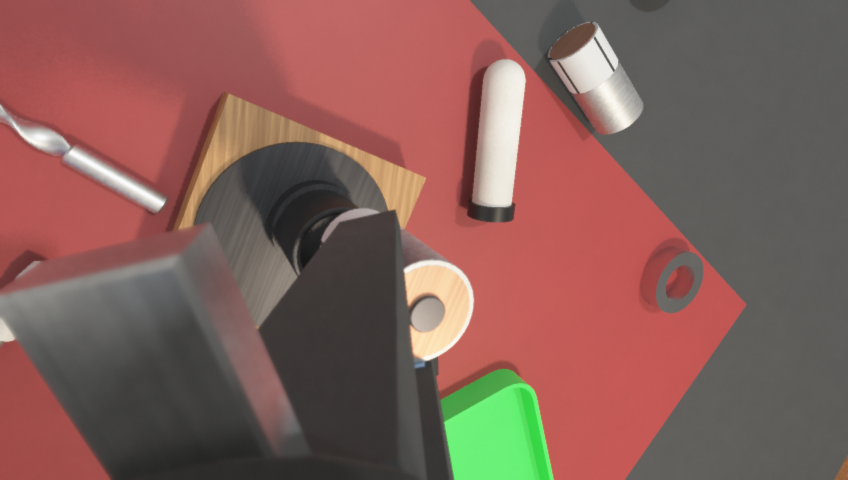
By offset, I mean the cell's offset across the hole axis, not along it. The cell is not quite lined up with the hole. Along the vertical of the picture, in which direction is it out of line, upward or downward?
Upward
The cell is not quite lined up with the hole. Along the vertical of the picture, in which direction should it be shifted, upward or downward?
Downward
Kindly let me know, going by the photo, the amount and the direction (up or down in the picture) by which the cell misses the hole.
Up, 5 mm
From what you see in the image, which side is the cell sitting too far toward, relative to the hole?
The right
